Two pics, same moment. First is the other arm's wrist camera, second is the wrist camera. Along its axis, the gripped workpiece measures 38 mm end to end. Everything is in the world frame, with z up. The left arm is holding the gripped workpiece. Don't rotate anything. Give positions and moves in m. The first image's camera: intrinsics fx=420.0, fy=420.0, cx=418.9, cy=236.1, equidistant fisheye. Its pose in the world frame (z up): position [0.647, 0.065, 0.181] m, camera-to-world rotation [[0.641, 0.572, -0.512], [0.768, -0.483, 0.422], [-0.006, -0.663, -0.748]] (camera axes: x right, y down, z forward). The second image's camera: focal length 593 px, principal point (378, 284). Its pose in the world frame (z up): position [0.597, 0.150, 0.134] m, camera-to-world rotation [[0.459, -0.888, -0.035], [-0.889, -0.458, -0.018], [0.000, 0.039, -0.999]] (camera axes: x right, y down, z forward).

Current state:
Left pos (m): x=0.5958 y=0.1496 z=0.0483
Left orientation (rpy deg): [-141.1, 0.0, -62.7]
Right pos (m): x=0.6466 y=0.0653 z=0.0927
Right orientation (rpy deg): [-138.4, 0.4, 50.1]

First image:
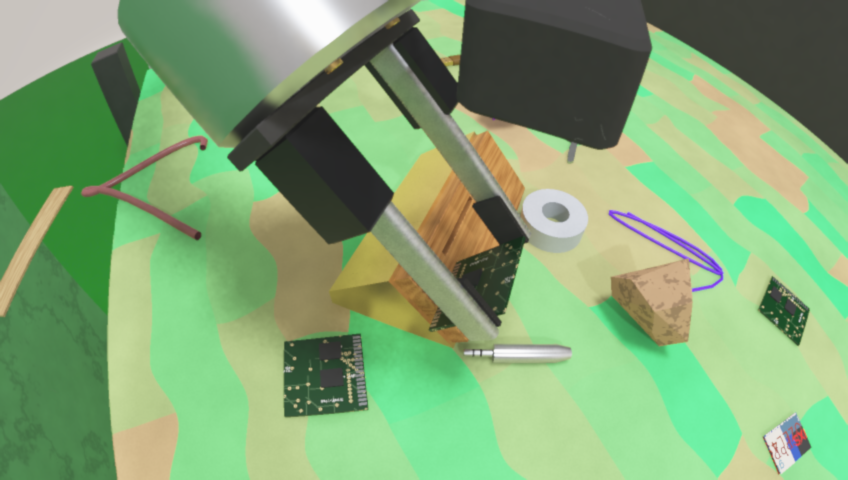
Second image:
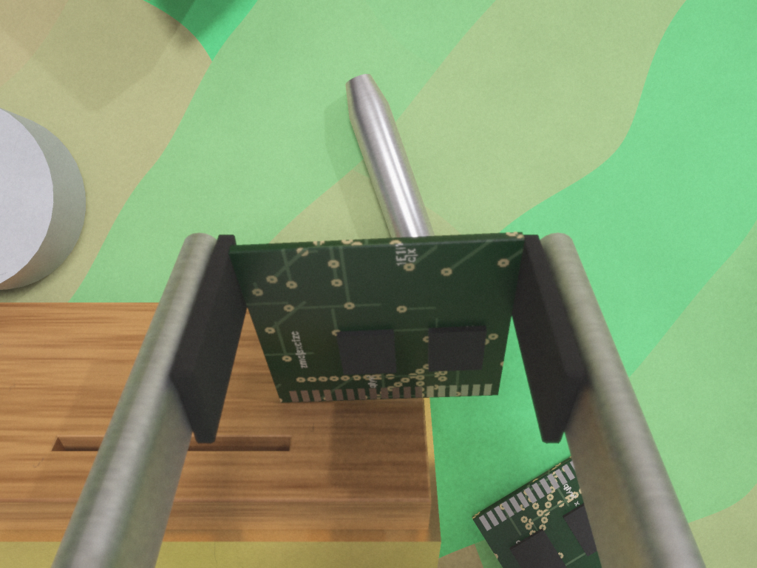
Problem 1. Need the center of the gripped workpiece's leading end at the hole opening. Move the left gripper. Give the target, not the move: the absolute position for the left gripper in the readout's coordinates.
x=0.5730 y=0.1793 z=0.0544
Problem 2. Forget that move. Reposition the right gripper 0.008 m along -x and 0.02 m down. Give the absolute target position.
x=0.6386 y=0.0653 z=0.0727
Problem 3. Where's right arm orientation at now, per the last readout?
[-138.4, 0.4, 50.1]
